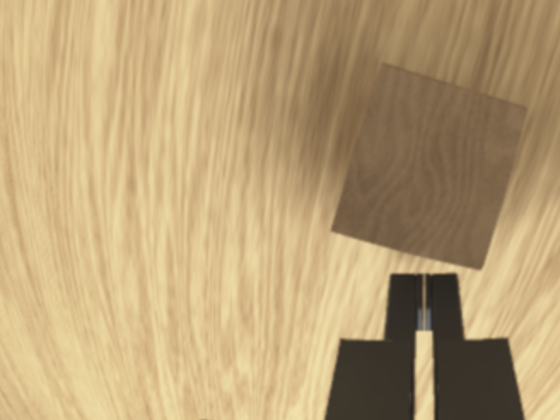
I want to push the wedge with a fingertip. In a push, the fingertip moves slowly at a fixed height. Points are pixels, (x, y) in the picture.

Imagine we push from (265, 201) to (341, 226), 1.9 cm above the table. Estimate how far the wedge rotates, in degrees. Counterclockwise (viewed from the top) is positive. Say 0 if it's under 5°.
17
